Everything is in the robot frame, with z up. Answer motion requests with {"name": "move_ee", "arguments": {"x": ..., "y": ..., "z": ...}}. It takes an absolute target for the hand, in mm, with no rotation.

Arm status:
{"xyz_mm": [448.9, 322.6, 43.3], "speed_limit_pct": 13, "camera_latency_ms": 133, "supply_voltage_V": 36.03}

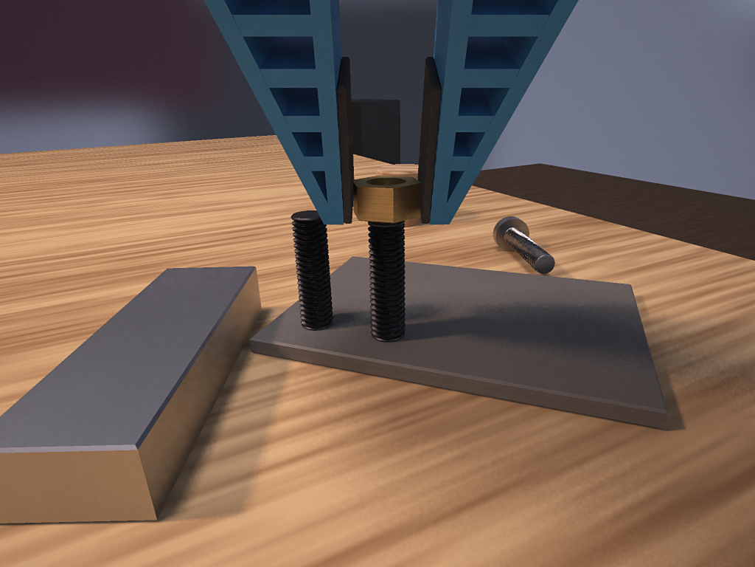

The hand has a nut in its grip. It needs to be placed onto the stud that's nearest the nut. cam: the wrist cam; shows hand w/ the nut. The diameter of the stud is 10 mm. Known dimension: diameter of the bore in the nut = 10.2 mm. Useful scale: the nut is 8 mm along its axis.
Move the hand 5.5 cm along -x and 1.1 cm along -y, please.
{"name": "move_ee", "arguments": {"x": 393.9, "y": 311.6, "z": 43.3}}
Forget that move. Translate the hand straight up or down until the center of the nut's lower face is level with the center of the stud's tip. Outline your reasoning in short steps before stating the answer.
Now at [448.9, 322.6, 43.3]
Move by [0.0, 0.0, -1.4]
x: 448.9 + 0.0 = 448.9
y: 322.6 + 0.0 = 322.6
z: 43.3 - 1.4 = 41.9
=> {"name": "move_ee", "arguments": {"x": 448.9, "y": 322.6, "z": 41.9}}
